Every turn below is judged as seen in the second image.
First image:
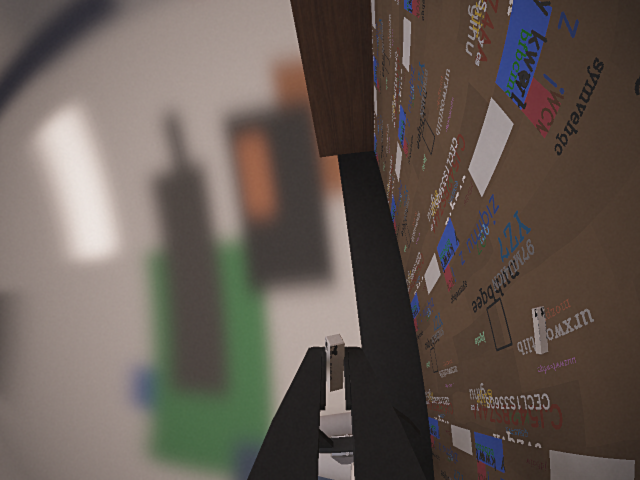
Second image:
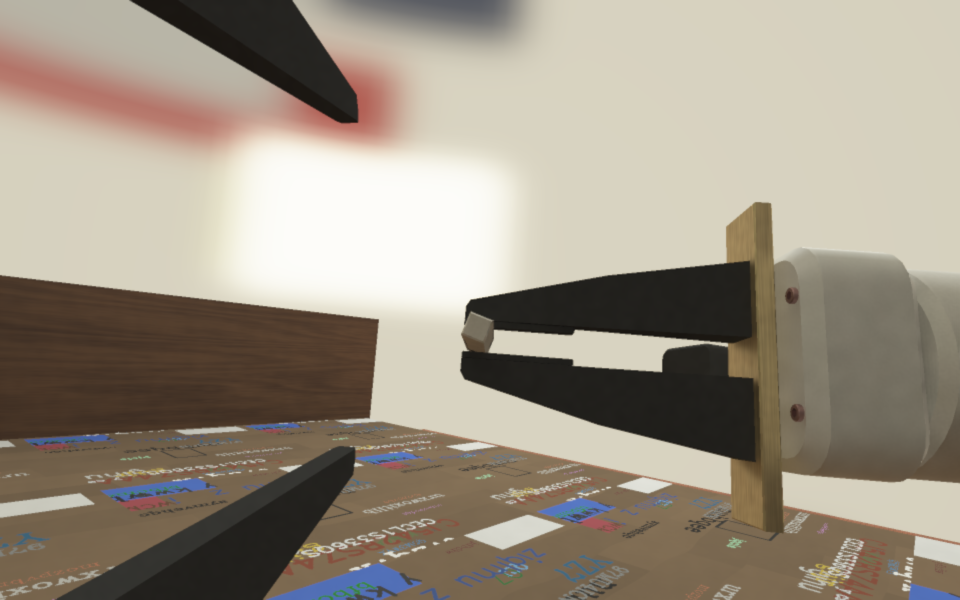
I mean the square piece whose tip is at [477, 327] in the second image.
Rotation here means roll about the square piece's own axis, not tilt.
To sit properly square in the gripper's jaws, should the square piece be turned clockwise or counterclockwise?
counterclockwise
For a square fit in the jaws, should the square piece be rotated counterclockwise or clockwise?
counterclockwise
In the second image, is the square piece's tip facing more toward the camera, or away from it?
toward
